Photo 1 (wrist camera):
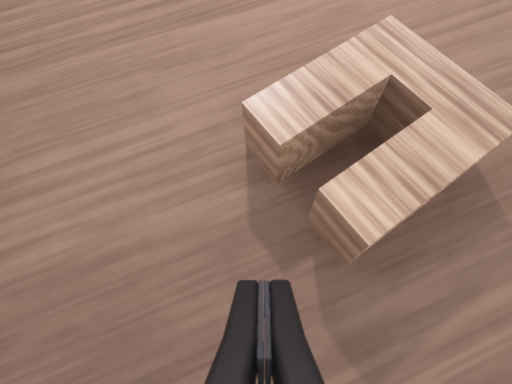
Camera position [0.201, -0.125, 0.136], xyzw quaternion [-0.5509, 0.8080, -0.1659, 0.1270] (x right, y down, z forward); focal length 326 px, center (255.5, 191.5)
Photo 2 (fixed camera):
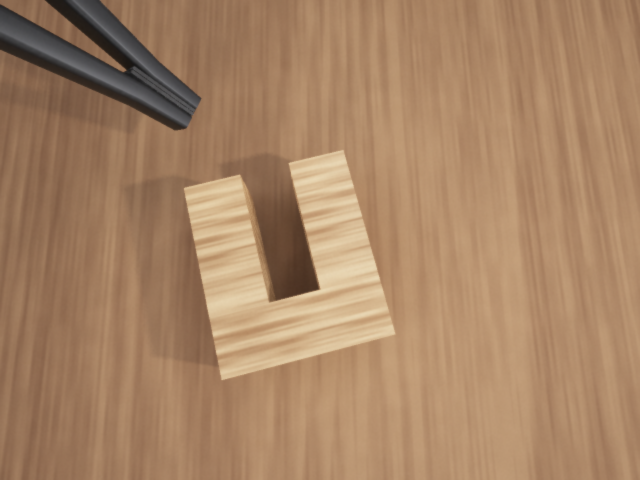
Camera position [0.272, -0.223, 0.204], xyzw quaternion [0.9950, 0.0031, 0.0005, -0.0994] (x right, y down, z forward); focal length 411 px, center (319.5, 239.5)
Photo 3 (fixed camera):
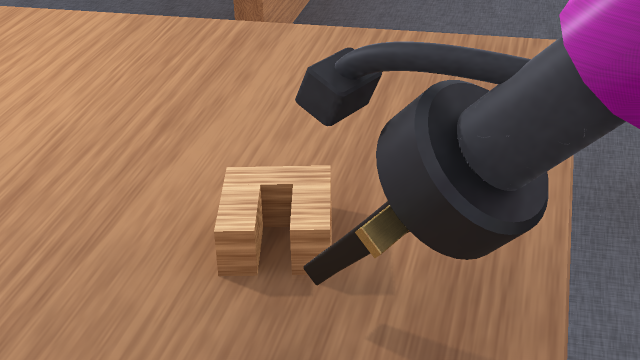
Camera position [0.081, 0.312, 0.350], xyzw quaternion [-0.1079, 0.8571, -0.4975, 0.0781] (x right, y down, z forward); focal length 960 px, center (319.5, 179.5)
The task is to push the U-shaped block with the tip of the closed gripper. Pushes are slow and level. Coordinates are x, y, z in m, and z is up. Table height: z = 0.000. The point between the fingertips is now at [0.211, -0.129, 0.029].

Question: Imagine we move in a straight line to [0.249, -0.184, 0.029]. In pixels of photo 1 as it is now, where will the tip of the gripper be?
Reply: [359, 148]

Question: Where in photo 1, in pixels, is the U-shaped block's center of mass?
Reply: [374, 131]

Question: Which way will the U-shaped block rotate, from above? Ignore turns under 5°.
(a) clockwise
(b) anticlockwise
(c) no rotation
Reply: c
